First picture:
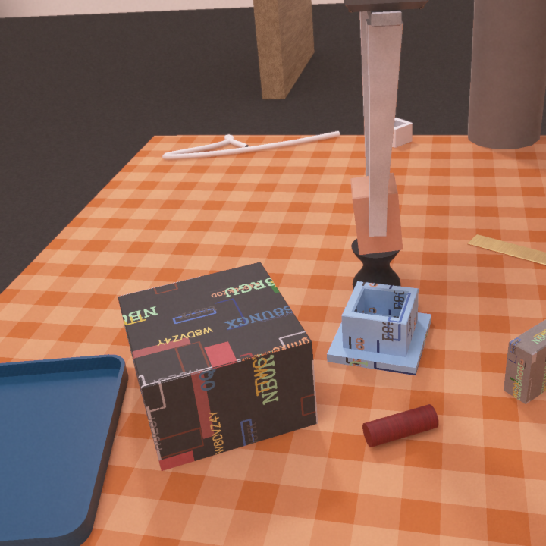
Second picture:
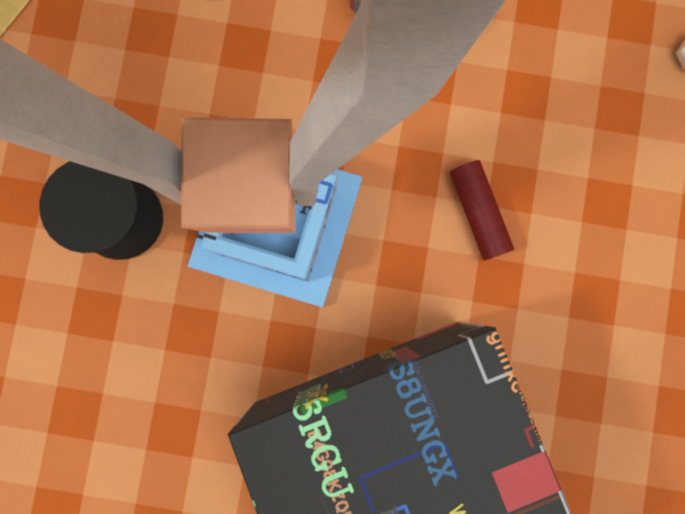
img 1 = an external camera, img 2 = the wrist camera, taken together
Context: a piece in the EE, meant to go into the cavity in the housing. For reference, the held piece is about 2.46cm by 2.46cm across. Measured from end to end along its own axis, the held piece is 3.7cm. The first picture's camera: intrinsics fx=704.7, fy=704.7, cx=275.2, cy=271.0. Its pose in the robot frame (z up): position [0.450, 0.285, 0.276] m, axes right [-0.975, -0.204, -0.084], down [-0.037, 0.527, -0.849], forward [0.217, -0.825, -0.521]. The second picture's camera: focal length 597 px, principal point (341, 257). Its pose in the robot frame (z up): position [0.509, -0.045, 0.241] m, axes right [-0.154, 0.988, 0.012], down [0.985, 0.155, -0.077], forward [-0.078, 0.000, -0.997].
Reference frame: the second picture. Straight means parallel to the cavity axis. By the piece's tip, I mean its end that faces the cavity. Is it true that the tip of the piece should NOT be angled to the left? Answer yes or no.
yes
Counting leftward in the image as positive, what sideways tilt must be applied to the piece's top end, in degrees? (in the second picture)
2°
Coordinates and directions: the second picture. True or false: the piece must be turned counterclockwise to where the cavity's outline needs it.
False
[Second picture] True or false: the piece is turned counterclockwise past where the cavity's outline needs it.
True
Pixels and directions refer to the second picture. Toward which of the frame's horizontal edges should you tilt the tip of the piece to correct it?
Toward the bottom edge
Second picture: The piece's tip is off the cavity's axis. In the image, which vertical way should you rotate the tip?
Down
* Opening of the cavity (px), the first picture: (380, 301)
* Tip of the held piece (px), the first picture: (379, 241)
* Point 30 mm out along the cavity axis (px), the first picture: (380, 259)
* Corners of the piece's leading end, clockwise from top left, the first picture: (358, 233), (397, 228), (401, 249), (360, 254)
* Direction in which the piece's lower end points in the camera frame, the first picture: [0.17, 0.82, 0.55]
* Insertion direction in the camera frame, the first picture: [0.08, 0.85, 0.52]
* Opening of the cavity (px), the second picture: (268, 211)
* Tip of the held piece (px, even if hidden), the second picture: (252, 190)
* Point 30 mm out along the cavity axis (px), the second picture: (258, 195)
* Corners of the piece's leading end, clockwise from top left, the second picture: (211, 148), (293, 149), (293, 230), (211, 230)
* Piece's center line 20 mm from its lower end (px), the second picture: (244, 181)
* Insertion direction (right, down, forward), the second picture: [-0.01, 0.08, 1.00]
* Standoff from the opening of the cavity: 41.9 mm
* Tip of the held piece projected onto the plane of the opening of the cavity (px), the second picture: (268, 212)
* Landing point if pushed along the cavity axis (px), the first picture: (380, 301)
